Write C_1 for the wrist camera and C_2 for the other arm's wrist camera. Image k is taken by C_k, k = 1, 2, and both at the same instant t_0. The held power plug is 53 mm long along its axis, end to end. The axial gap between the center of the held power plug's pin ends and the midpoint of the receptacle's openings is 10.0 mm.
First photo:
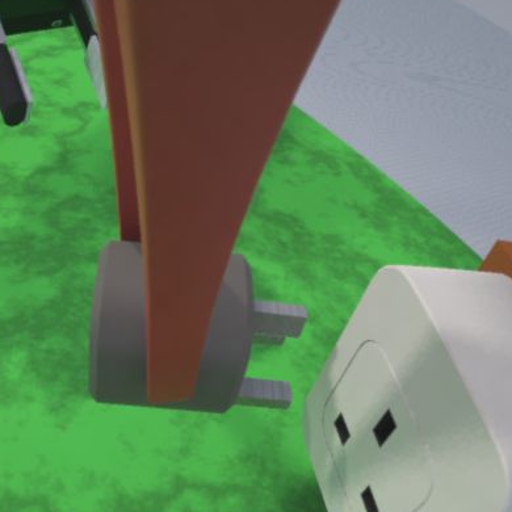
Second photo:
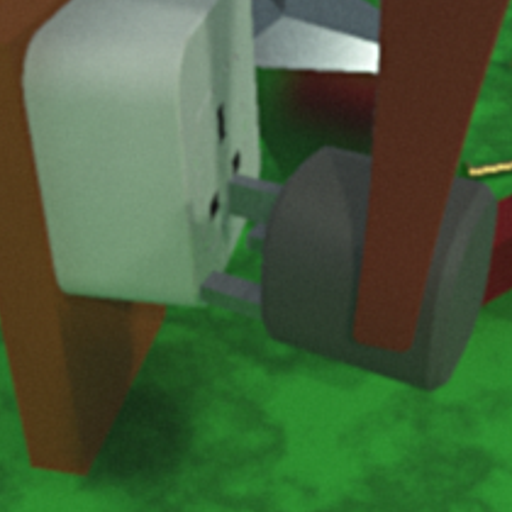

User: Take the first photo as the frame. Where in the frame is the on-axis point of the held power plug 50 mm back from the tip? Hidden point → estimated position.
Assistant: [105, 322]

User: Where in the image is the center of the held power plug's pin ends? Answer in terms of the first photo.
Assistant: [295, 341]

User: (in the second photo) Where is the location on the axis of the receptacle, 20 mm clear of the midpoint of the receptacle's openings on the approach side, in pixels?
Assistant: [303, 155]

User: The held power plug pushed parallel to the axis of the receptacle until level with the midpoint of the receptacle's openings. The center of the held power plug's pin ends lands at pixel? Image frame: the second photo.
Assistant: [185, 219]

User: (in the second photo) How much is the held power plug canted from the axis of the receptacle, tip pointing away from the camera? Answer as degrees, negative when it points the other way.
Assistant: 9

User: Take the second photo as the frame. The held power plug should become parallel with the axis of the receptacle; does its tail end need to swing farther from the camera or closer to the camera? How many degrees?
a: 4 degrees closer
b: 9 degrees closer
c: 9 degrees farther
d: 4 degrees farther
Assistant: c

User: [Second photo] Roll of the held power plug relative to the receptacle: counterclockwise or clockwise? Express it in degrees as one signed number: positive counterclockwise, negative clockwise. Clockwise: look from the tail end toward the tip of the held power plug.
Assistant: -1

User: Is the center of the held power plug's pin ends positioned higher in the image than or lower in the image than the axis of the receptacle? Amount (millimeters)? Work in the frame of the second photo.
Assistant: lower, 16.5 mm

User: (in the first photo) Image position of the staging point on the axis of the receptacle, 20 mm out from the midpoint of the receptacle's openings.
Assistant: [299, 452]

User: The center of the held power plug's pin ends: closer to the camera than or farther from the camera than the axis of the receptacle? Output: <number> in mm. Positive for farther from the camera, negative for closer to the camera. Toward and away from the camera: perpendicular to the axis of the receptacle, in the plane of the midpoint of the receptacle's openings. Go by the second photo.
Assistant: -28.6

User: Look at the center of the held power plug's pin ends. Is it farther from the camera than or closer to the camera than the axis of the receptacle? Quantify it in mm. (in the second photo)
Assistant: closer, 28.6 mm

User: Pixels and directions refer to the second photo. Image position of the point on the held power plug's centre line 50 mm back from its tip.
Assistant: [456, 286]

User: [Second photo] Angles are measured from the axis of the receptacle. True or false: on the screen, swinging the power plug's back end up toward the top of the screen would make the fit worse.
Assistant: False

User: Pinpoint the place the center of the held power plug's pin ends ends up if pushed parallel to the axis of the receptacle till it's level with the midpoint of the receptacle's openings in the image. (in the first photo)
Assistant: [328, 340]

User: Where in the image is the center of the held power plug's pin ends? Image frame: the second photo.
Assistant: [229, 222]

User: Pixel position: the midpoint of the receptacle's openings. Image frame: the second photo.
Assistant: [223, 150]

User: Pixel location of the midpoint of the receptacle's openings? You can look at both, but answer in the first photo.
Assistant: [371, 445]

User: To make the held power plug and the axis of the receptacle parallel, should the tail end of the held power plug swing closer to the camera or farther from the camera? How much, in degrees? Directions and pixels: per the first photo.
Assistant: closer, 11 degrees
